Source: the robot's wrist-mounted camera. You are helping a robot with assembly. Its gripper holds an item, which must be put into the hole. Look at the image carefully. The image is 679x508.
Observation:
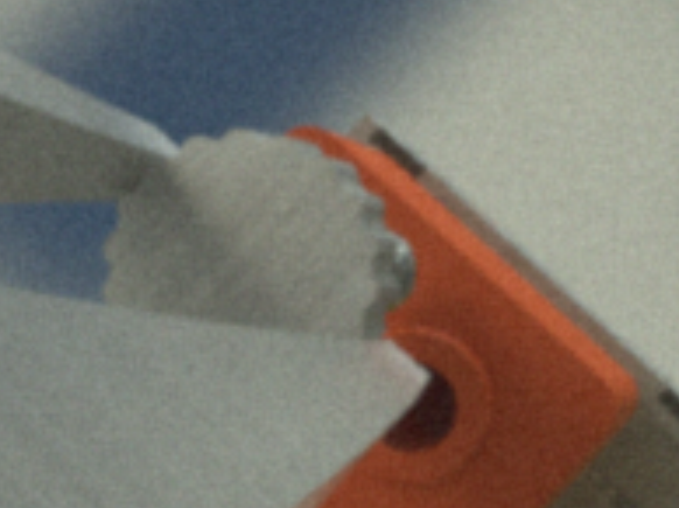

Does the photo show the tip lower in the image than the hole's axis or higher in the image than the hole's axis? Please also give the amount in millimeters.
19 mm higher

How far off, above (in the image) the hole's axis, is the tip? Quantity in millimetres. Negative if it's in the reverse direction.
19

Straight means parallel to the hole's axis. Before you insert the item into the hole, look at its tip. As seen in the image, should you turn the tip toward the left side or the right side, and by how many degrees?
The left side, 2 degrees

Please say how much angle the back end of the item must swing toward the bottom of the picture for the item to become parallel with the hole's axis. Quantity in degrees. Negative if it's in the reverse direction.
-2

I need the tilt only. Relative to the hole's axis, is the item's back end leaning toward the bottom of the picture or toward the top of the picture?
down
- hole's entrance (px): [411, 407]
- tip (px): [374, 271]
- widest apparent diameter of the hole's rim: 92 px
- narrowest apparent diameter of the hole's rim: 91 px
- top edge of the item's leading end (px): [374, 228]

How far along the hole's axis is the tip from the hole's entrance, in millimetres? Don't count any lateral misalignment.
Can't tell exactly when looking along the axis: probably 5 to 29 mm. A side view would settle it.
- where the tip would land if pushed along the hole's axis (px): [400, 275]
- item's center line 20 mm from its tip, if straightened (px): [331, 266]
